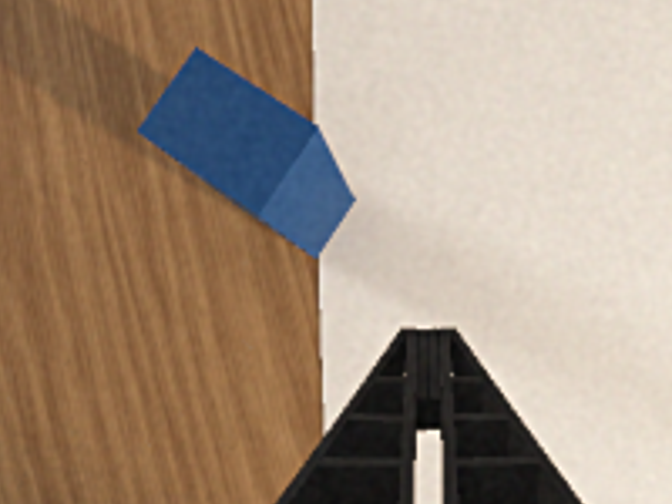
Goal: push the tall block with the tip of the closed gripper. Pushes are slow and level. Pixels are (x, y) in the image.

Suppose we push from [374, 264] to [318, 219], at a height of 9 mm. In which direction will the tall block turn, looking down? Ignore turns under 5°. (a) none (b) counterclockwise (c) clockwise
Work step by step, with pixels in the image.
In the image, it goes mostly left.
The center of mass is at [266, 172]. Projected to the push's height, it's at [290, 198].
The push's line passes through the center of mass.
Pushing left, through the center of mass, slides it with almost no turn.
Answer: a
